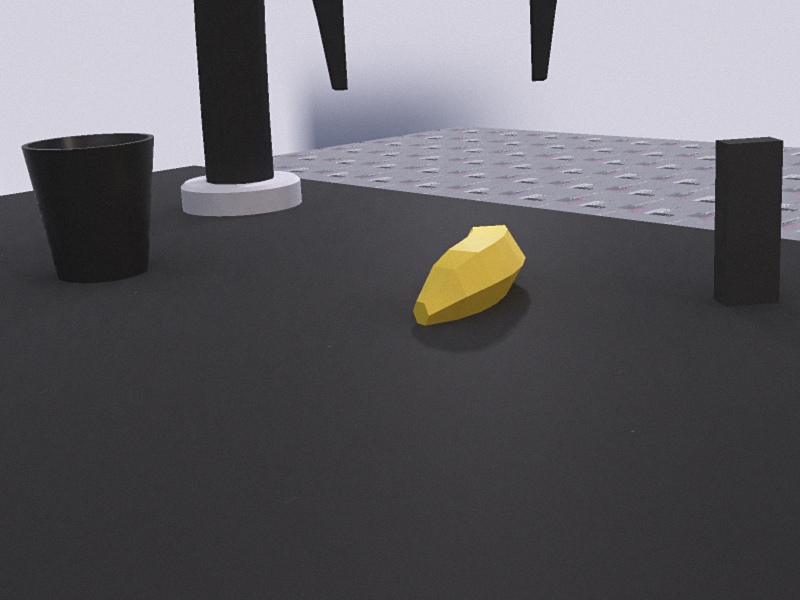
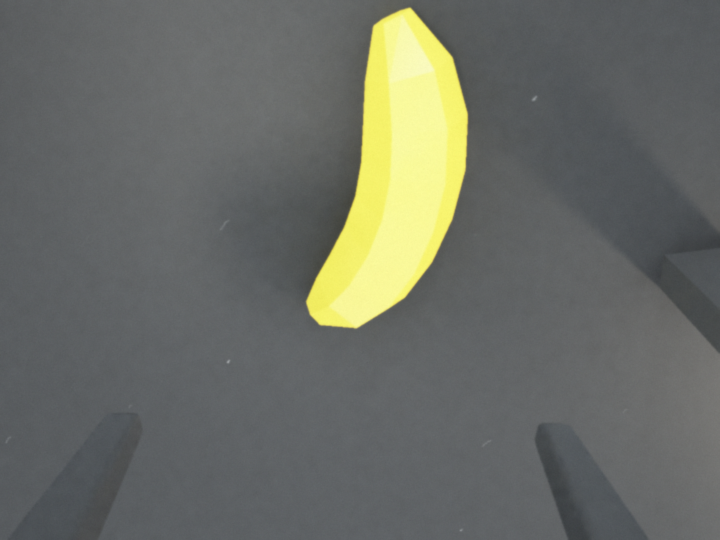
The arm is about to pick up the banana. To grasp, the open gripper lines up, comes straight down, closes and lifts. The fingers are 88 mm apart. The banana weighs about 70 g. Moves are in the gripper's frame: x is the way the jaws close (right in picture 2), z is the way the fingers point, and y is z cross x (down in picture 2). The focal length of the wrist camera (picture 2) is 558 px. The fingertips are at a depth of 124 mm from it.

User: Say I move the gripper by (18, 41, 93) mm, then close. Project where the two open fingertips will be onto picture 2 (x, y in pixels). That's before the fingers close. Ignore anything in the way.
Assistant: (279, 329) and (496, 335)

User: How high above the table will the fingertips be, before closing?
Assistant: 15 mm

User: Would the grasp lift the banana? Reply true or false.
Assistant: false
